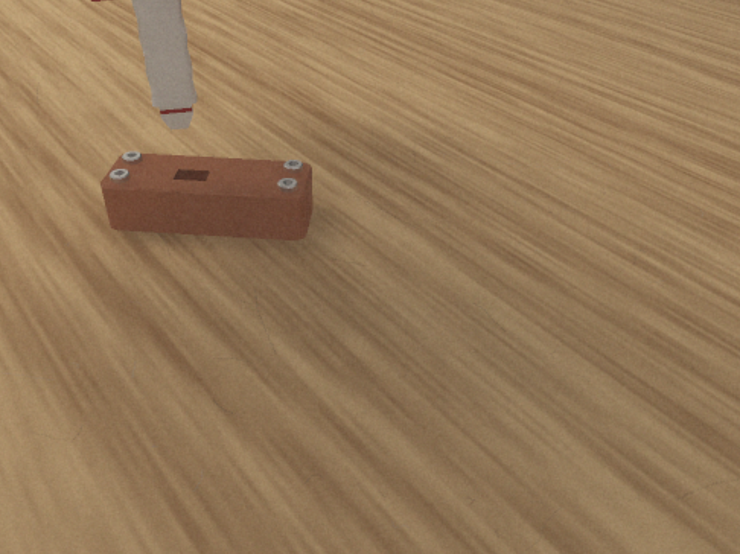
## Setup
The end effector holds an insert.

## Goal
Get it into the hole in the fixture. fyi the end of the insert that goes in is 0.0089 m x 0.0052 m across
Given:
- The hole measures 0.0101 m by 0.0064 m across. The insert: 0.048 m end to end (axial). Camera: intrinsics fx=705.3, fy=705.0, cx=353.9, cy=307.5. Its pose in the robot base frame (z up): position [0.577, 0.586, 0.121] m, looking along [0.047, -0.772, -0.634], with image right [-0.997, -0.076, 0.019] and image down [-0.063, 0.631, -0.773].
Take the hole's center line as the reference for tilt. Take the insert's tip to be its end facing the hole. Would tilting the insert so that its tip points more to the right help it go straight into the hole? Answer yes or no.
no
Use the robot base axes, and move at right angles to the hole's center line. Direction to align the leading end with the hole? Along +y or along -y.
-y
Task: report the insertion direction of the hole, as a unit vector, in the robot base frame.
[0.00, 0.00, -1.00]
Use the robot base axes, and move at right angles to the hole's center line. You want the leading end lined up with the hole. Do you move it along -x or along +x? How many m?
-x, 0.0010 m
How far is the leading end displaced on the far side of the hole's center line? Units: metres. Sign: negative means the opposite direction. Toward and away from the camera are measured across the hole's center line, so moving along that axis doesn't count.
-0.0012
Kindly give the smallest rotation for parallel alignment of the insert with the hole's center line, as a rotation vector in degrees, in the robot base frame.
[-4, -3, 0]
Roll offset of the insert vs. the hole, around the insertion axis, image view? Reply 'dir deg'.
ccw 15
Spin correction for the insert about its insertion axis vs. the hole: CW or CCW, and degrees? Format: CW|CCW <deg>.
CW 15
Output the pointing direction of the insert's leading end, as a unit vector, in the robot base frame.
[-0.06, 0.08, -1.00]
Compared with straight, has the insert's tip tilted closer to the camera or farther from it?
Closer to the camera.
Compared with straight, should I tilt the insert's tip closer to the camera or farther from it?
Farther from the camera.
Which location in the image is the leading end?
[179, 127]
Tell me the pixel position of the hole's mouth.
[191, 175]
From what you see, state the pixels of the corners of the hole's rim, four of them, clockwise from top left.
[178, 169], [210, 170], [205, 181], [172, 179]
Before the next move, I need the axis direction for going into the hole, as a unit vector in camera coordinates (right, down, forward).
[-0.02, 0.77, 0.63]
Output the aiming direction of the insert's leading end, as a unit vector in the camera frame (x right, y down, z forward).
[0.03, 0.82, 0.57]
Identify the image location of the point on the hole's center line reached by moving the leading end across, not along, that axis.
[184, 125]
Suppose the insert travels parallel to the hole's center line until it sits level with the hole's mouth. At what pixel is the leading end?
[187, 177]
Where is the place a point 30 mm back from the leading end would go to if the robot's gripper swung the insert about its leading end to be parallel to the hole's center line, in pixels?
[164, 20]
